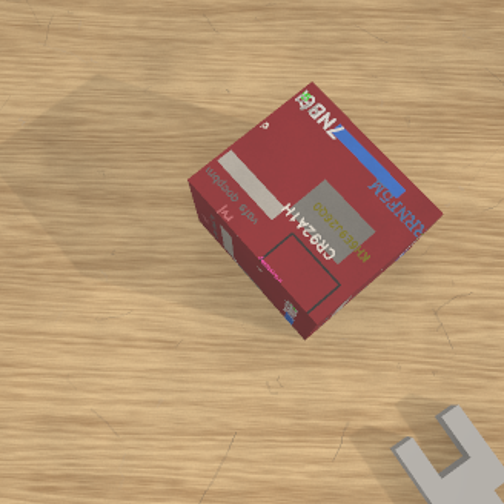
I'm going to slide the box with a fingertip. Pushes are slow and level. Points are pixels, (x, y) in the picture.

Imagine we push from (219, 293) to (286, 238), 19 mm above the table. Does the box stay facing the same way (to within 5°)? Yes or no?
Yes
